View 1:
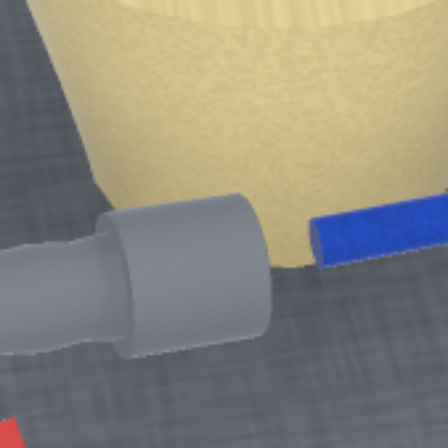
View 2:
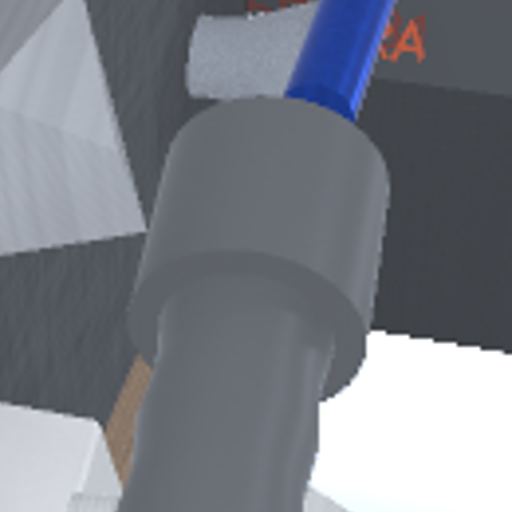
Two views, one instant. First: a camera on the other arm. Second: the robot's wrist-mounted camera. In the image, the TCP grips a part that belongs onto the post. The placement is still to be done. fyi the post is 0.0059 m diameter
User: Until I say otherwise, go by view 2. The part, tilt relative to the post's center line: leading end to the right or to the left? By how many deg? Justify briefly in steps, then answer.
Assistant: Leading end at (277, 178)
30 mm back along its center line: (215, 494)
If it were straight, that would be at (169, 471)
The difference has a component of 50.9 px to the right
At about 15.61 px/mm, that's 50.9 / 15.61 = 3.3 mm
Its rear end leans asin(3.3 / 30) = 6° that way, so its leading end points to the left
So: left, 6°

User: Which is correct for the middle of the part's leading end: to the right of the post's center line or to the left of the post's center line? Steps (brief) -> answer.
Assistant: Leading end at (277, 178), post at (316, 115)
Gap along the axis ≈ 7.9 mm
Pushed straight on, it lands at (300, 114)
Its miss has a component of 15.0 px to the left
Scale that way ≈ 13.01 px/mm
Offset = 15.0 / 13.01 = 1.2 mm
So: left

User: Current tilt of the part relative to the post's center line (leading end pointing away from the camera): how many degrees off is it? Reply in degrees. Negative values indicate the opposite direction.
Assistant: -2

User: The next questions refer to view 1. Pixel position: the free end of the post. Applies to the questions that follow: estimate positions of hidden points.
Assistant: (315, 243)

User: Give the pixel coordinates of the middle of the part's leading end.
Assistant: (249, 264)

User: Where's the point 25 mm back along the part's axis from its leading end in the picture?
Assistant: (34, 298)

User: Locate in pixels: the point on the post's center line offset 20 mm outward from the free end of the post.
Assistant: (145, 275)

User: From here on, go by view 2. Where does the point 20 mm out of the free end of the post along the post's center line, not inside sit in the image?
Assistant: (254, 288)

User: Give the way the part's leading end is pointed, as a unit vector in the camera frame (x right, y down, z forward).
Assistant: [0.20, -0.73, 0.65]

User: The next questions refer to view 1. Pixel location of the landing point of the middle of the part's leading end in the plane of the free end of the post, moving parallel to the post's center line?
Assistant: (315, 251)

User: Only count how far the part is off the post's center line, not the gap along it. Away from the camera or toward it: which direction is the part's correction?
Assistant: Toward the camera.
